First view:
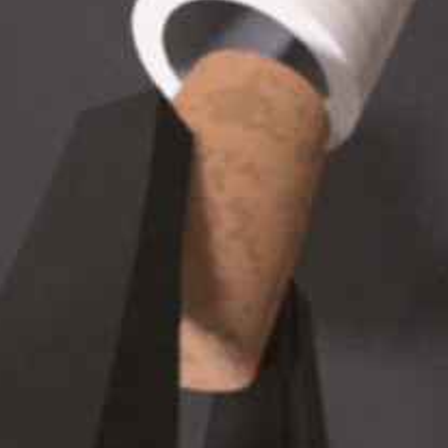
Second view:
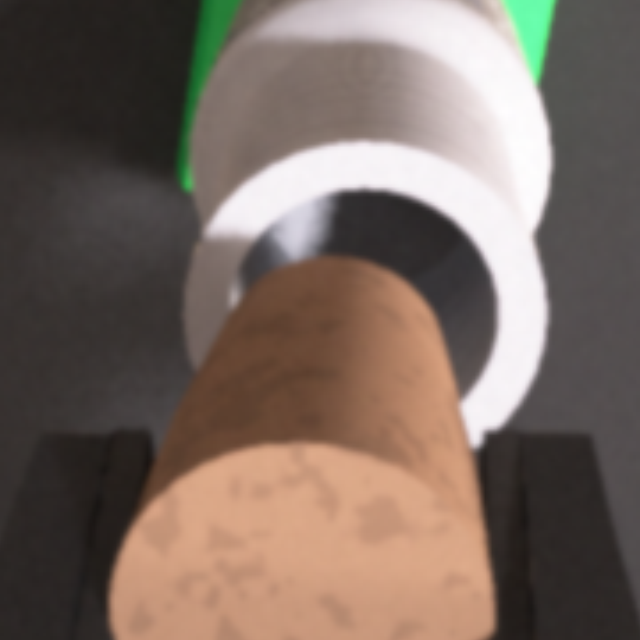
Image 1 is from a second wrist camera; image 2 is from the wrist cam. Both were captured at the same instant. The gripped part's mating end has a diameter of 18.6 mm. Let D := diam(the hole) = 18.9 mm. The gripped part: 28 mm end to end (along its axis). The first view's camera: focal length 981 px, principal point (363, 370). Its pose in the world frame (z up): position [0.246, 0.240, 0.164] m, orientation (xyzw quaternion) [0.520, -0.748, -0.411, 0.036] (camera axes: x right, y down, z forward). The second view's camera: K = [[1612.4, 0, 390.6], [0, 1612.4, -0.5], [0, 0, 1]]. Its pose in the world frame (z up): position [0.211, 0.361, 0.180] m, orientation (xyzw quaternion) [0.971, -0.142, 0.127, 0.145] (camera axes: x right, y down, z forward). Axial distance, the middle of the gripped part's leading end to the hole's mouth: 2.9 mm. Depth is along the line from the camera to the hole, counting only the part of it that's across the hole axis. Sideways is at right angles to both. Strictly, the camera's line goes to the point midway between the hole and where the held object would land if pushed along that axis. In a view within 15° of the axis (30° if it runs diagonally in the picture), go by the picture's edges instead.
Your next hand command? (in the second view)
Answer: Swing the gripped part's tail end 2.2° to the near side, pivoting on its tip. Move the gripped part 2.1 mm right and 2.2 mm to the near side. Then slide it straight in.
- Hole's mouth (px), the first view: (245, 72)
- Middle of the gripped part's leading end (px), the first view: (260, 107)
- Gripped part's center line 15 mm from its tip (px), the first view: (207, 220)
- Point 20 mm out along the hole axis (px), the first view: (164, 219)
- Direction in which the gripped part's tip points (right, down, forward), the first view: [0.30, -0.85, 0.44]
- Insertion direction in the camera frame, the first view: [0.34, -0.83, 0.44]
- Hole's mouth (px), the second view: (364, 316)
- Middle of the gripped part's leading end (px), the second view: (331, 361)
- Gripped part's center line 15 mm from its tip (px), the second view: (318, 478)
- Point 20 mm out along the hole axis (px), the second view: (360, 454)
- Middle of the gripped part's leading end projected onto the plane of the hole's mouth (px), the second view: (332, 344)
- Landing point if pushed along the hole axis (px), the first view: (270, 88)
